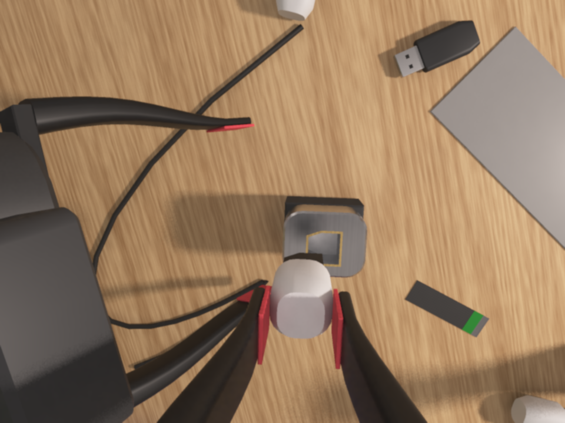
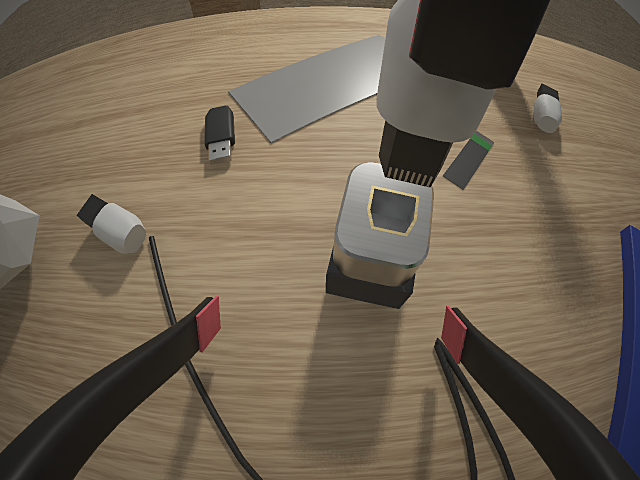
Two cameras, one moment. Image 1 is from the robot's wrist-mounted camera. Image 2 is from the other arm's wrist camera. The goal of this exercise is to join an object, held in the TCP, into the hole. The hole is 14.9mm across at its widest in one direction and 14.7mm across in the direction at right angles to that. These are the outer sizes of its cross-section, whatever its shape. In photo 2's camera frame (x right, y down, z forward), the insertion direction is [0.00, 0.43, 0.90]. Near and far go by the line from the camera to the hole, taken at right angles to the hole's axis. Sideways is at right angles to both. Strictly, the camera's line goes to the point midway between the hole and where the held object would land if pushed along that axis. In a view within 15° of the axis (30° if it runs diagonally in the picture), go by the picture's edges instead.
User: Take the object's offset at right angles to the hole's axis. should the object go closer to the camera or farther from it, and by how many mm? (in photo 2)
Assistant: farther from the camera, 10 mm

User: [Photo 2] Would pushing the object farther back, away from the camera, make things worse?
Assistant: No

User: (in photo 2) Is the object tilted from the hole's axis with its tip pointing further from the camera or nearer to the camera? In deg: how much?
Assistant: 0°
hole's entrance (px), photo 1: [323, 248]
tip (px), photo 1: [302, 270]
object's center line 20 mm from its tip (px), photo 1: [301, 290]
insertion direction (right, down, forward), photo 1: [0.05, -0.18, 0.98]
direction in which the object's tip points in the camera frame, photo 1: [0.05, -0.18, 0.98]
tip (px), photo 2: [410, 158]
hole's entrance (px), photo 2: [392, 210]
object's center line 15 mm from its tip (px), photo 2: [426, 109]
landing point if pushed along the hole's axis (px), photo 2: [383, 234]
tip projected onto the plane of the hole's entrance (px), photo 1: [303, 244]
